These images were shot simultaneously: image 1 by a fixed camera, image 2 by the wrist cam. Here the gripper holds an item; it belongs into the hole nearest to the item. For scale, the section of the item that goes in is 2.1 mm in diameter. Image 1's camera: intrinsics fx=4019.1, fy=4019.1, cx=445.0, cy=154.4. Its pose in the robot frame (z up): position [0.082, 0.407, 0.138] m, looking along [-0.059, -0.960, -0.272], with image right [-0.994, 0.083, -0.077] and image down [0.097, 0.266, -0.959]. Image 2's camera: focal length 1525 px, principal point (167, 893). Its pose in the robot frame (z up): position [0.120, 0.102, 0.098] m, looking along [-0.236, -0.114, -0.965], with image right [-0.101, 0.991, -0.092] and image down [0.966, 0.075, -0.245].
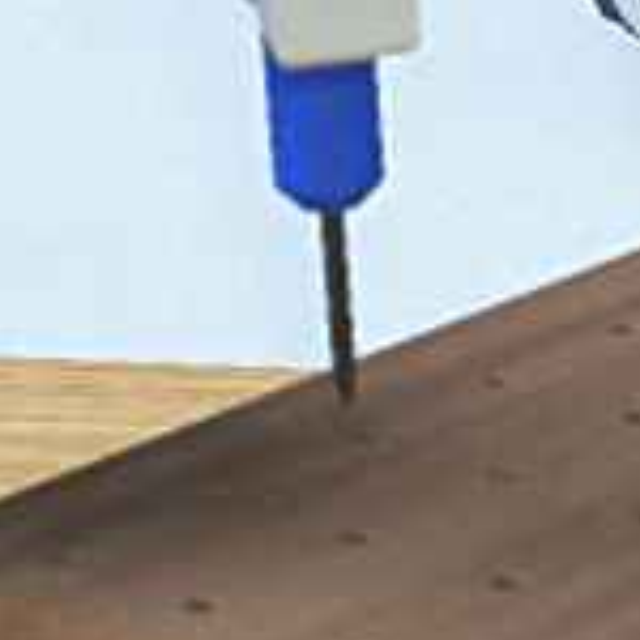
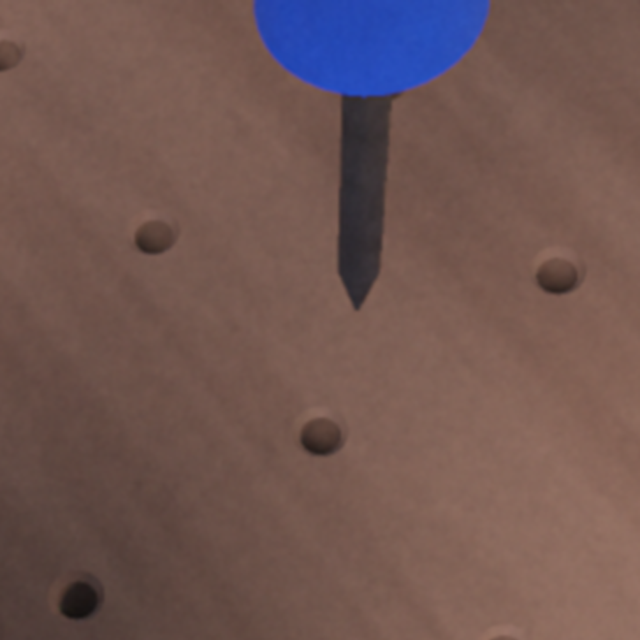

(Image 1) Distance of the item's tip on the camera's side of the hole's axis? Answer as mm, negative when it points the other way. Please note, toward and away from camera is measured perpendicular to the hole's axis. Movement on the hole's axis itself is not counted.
2
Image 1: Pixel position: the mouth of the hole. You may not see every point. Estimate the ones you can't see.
(359, 536)
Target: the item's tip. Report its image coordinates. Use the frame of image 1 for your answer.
(347, 407)
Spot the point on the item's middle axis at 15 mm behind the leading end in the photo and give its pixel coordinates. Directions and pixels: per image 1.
(333, 229)
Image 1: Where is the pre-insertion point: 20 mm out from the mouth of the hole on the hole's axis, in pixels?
(338, 304)
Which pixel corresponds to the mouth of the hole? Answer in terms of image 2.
(320, 431)
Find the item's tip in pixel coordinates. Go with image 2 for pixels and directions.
(357, 308)
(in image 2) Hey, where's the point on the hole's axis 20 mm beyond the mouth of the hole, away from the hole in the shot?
(322, 194)
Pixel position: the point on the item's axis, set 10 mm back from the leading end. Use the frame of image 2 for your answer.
(363, 166)
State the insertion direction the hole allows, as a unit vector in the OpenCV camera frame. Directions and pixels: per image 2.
[0.09, 0.25, 0.97]
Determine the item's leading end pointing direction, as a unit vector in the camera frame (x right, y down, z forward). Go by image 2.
[0.09, 0.26, 0.96]
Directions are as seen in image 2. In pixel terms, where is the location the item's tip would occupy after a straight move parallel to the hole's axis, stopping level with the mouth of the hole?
(351, 434)
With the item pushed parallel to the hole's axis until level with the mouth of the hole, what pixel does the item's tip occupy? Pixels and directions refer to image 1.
(359, 545)
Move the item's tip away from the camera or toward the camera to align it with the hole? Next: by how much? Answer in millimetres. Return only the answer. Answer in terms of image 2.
0 mm
